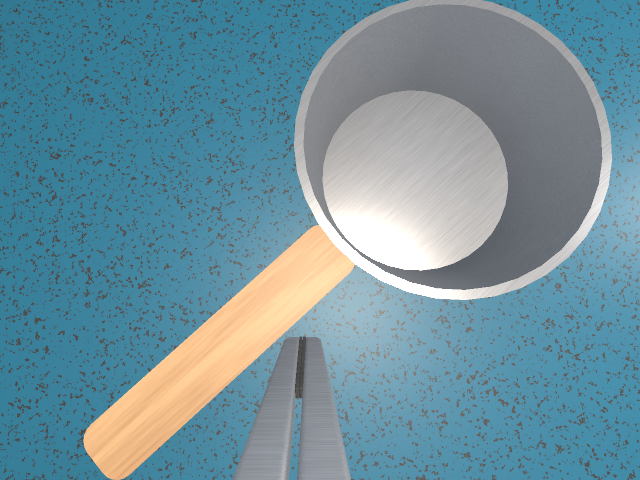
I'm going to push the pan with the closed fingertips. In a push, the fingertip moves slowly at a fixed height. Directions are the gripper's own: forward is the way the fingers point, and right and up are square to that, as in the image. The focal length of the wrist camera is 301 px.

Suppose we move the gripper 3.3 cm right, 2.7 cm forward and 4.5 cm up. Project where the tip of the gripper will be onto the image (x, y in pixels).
[368, 231]

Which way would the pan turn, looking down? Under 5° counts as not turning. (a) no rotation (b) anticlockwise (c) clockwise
a

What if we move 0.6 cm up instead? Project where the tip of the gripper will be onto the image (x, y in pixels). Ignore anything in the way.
[302, 330]
